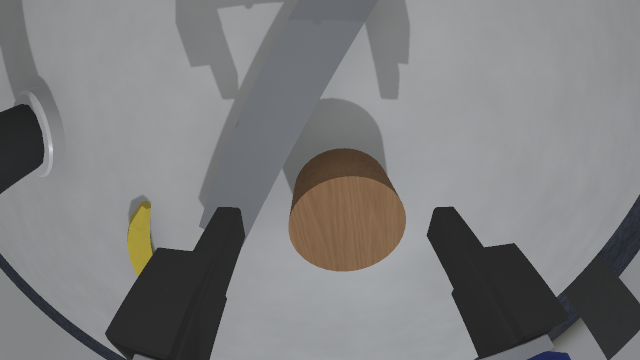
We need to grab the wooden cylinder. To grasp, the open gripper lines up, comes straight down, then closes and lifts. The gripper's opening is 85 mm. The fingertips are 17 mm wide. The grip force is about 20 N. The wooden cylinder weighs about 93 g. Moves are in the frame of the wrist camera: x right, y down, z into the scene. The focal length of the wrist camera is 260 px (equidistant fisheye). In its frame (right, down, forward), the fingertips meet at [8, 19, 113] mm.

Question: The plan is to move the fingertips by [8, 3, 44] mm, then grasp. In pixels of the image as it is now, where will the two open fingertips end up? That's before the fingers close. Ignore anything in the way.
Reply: [277, 215] and [413, 214]

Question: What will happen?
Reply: It's held firmly, and lifts cleanly.
